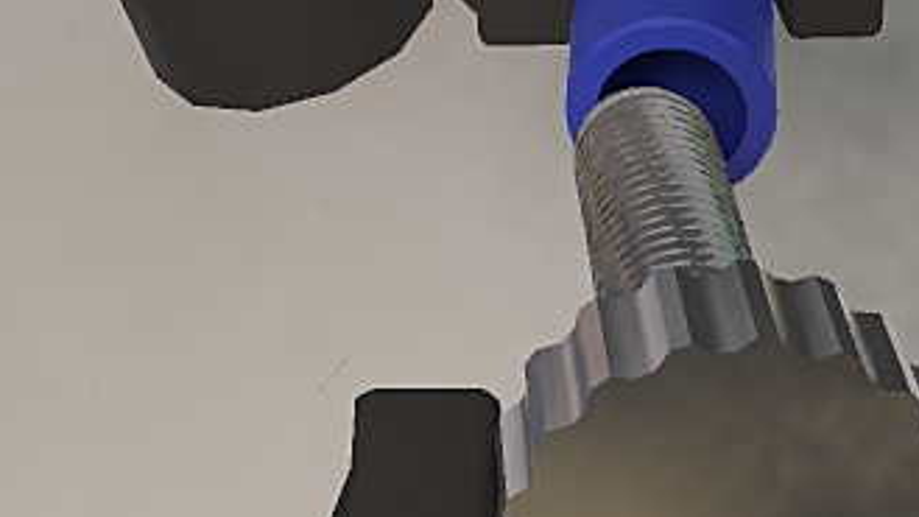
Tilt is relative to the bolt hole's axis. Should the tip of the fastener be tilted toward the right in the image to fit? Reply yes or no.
yes
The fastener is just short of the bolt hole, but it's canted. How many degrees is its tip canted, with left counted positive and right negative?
+6°
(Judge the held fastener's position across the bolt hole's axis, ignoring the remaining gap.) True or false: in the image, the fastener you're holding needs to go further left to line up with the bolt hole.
False
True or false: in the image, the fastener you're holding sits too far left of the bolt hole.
True
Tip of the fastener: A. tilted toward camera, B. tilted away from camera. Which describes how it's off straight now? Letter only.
B
